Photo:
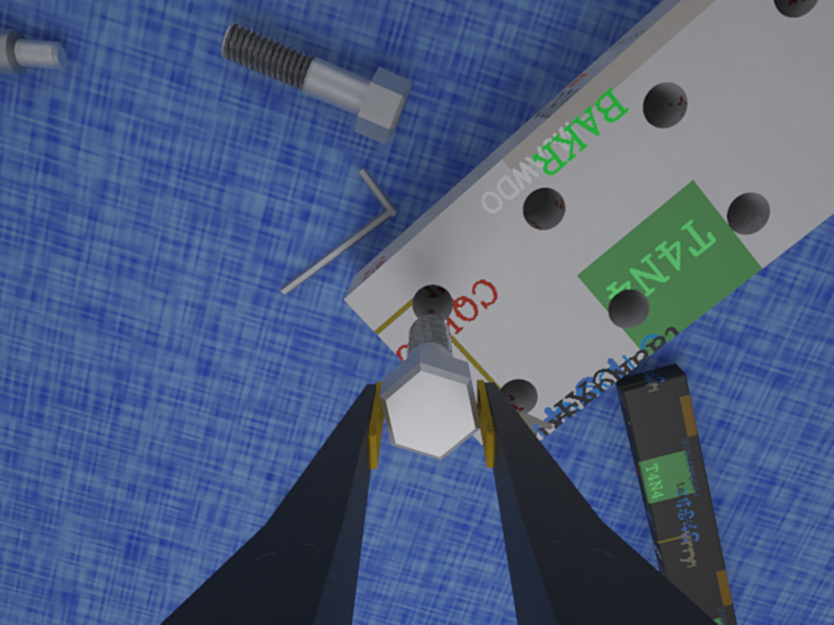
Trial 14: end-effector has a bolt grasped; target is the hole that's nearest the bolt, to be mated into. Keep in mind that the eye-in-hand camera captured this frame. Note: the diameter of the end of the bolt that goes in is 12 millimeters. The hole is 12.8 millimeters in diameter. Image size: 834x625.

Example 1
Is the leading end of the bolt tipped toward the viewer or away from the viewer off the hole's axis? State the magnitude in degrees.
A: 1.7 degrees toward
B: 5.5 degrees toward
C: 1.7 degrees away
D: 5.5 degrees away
C
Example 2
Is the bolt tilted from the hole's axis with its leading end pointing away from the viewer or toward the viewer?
Away
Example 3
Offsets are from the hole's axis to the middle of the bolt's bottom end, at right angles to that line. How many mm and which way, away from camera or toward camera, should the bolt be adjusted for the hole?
3 mm toward the camera.
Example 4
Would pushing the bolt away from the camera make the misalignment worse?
Yes
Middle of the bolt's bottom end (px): (429, 334)
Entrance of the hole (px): (432, 304)
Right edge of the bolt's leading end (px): (449, 334)
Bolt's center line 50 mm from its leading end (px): (430, 398)
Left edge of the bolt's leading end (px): (409, 335)
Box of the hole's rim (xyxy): [412, 284, 453, 324]
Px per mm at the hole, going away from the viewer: 3.1
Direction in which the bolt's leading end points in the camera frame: [0.01, -0.24, 0.97]
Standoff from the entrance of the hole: 0.021 m
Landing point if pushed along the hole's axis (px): (429, 314)
